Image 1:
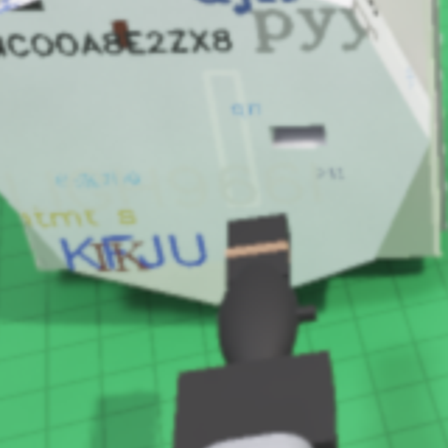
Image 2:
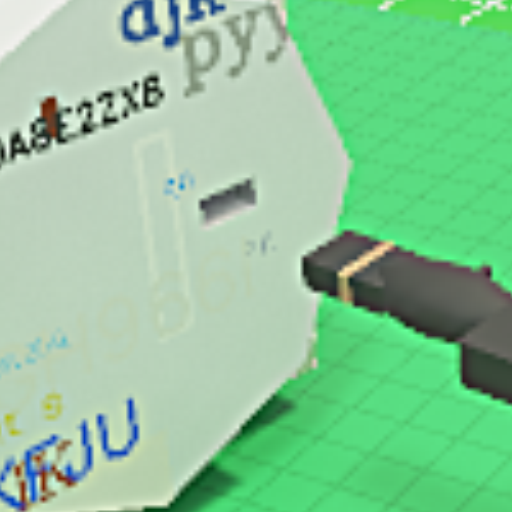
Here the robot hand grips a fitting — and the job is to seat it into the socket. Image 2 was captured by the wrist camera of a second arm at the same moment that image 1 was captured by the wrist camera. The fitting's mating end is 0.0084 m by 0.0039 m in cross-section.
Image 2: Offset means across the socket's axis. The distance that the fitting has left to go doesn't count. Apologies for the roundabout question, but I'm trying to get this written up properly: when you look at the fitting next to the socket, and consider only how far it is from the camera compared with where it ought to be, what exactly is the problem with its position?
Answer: It's too close to the camera

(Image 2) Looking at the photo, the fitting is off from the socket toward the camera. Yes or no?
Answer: Yes

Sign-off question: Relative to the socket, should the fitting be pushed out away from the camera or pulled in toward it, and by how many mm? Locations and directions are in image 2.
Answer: Out away from the camera, 4 mm

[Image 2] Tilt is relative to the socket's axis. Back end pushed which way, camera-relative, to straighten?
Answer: Toward the camera.

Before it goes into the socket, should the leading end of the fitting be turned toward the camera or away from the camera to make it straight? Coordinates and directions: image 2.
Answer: away

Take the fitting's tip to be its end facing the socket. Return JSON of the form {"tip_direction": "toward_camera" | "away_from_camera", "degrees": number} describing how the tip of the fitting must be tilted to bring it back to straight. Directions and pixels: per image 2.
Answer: {"tip_direction": "away_from_camera", "degrees": 5}

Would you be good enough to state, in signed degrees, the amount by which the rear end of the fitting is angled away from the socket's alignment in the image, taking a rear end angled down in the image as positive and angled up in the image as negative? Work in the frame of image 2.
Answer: -4°
